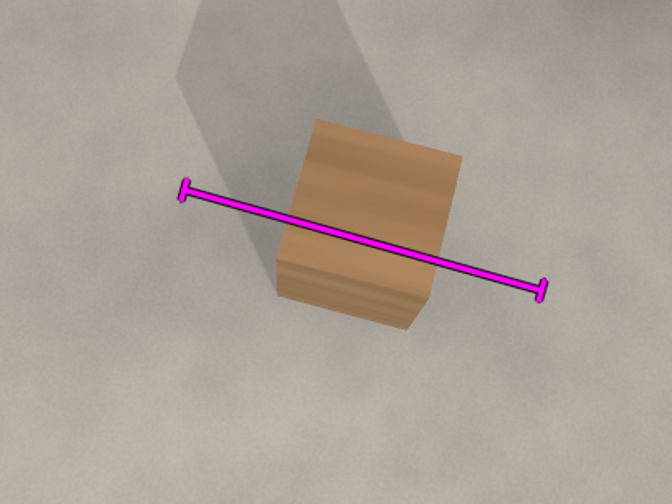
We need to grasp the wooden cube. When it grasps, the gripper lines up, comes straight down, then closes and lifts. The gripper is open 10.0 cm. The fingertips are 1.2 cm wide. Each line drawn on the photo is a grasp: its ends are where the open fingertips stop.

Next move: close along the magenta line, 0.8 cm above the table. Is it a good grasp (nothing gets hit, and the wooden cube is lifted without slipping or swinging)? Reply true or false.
true
